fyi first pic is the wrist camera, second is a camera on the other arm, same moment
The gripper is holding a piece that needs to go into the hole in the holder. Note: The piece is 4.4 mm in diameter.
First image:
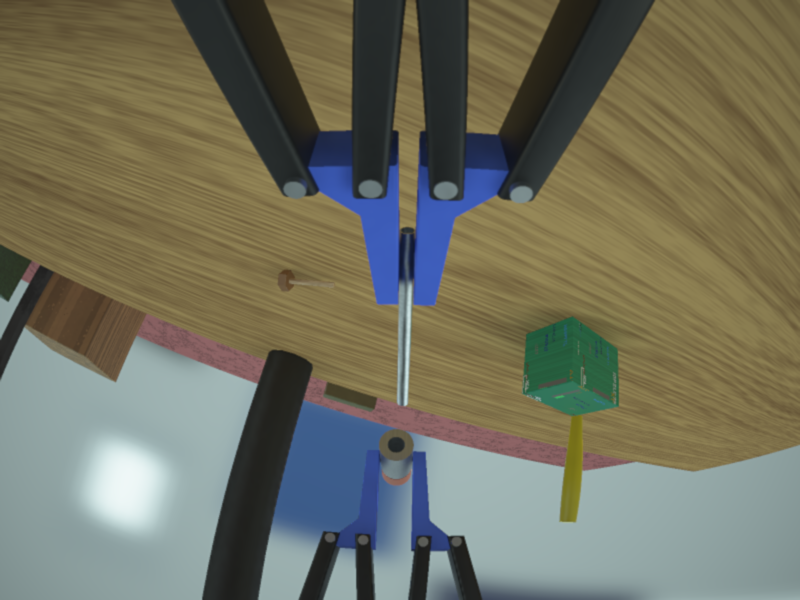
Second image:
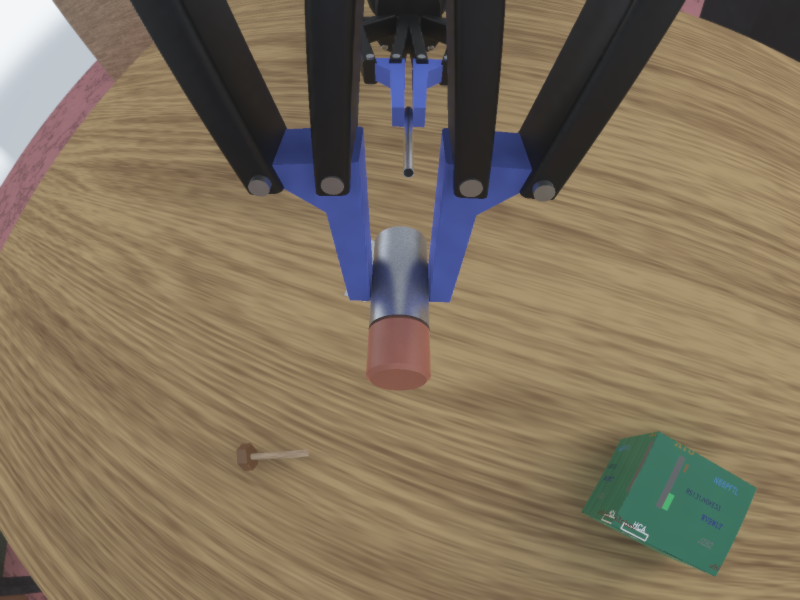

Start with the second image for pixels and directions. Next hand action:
Swing the piece's back end 10° nearer to the camera, pivoting on its tip. Shift the piece 2.5 mm to the left and 2.9 mm nearer to the camera. Then push it straight in.
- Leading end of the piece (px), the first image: (402, 401)
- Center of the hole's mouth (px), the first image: (396, 444)
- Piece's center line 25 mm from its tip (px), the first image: (404, 358)
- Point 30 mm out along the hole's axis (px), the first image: (396, 418)
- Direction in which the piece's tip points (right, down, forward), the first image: [-0.01, 0.79, 0.61]
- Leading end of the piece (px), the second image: (408, 172)
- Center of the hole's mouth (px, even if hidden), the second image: (400, 244)
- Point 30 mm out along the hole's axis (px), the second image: (401, 183)
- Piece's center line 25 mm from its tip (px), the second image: (408, 146)
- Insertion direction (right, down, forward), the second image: [-0.02, 0.83, -0.55]
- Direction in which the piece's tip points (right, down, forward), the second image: [-0.02, 0.72, -0.69]
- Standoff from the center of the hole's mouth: 40.3 mm
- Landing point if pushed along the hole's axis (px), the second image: (408, 250)
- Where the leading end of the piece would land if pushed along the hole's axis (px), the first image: (401, 439)

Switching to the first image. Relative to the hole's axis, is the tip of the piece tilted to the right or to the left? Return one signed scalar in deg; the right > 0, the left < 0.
0

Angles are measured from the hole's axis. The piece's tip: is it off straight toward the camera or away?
Toward, by 10°.

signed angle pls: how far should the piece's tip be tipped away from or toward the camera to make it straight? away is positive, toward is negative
+10°
